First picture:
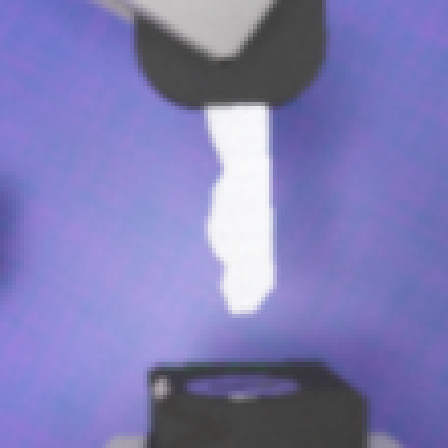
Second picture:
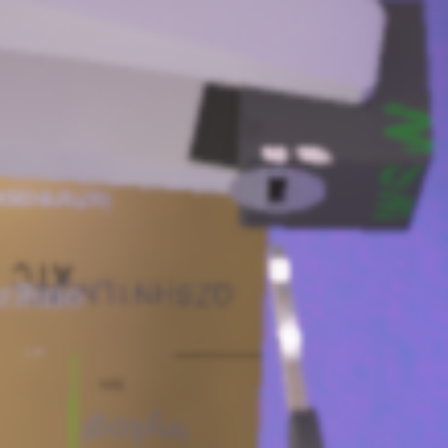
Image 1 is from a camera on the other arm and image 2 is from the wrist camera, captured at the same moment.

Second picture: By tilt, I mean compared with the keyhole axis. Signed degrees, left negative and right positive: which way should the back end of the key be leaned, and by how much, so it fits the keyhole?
-8°
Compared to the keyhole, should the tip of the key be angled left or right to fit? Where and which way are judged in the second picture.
Right.
